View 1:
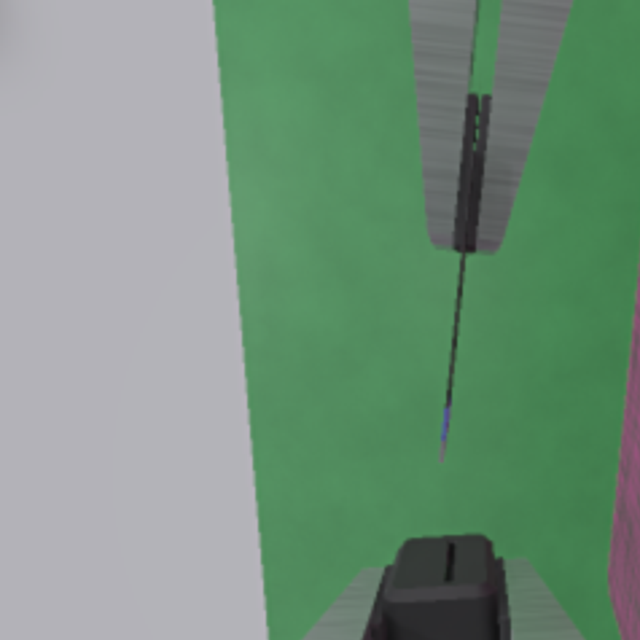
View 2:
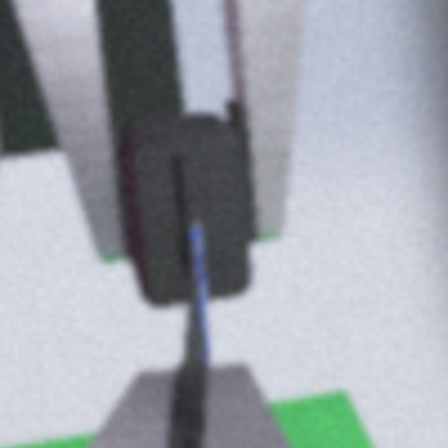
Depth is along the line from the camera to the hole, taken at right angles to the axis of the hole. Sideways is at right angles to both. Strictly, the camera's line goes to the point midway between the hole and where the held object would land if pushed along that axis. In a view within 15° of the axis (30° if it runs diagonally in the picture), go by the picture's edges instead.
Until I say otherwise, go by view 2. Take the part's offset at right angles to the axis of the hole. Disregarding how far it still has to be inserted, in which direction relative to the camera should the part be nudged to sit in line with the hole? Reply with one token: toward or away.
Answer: toward
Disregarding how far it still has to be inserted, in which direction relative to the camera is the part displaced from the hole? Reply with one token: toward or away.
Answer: away
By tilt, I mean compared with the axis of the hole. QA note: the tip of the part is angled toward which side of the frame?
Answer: Right
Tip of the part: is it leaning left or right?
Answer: Right.
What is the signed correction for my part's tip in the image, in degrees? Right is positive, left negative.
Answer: -10°
